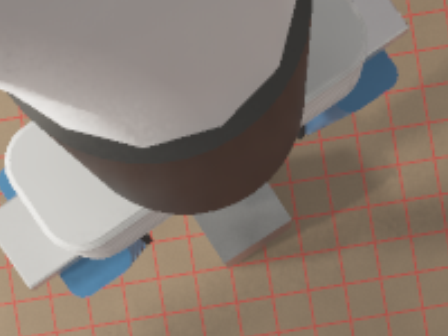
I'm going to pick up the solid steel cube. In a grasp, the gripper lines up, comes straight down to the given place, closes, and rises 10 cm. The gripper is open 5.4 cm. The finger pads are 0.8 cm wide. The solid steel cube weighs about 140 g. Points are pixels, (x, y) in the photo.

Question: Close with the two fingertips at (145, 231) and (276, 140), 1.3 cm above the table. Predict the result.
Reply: It's held firmly, and lifts cleanly.
